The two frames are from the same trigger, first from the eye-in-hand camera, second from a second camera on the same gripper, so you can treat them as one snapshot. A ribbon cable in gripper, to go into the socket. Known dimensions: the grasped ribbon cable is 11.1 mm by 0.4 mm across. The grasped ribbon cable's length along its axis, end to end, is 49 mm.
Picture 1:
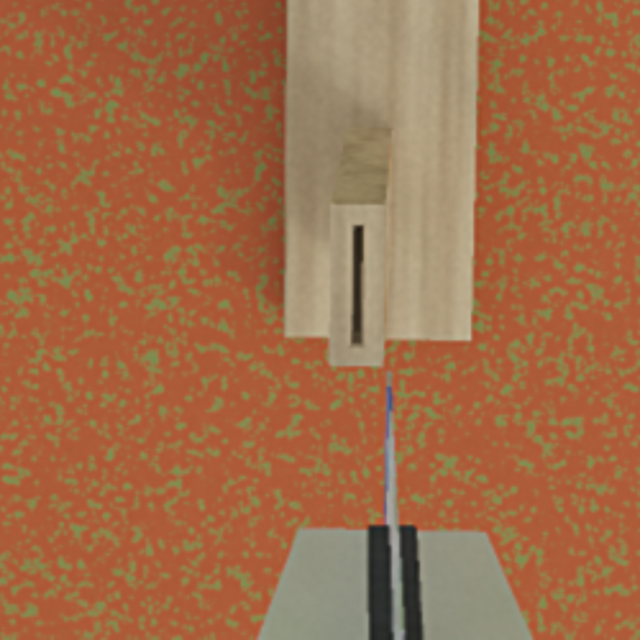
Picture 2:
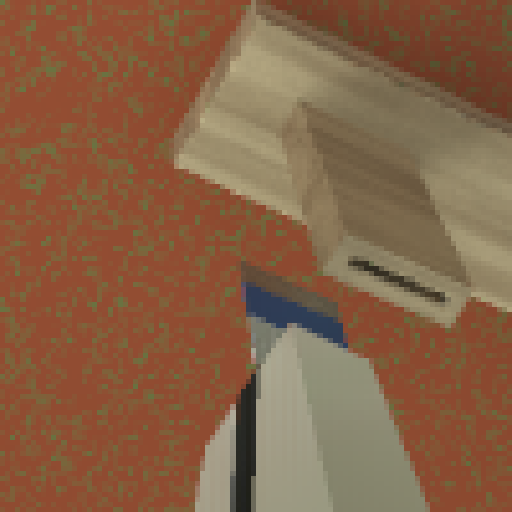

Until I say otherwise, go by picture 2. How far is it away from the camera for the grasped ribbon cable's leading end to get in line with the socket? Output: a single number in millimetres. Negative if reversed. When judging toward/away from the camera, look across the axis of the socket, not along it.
+6.7
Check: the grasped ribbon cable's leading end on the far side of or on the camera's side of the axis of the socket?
Camera's side
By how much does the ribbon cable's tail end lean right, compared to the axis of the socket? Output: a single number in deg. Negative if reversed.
-1.6
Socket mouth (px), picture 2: (399, 281)
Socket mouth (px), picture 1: (357, 285)
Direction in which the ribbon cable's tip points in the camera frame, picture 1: [0.00, -0.15, 0.99]
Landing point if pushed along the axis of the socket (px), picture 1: (388, 410)
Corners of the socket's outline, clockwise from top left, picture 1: (352, 225), (363, 226), (361, 345), (350, 345)
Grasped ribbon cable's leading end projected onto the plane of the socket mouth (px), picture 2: (282, 262)
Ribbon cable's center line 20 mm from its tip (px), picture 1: (391, 520)
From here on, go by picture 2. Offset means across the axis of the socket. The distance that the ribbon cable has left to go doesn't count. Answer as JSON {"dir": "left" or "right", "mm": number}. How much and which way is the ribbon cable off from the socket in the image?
{"dir": "left", "mm": 10.8}
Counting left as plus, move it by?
-10.8 mm
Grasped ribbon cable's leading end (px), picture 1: (387, 427)
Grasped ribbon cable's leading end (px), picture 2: (287, 282)
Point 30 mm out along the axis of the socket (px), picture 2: (463, 444)
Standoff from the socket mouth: 4.4 mm
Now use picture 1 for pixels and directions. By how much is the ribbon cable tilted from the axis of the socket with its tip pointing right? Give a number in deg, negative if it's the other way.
-2.2
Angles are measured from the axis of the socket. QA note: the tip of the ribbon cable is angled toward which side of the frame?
Left
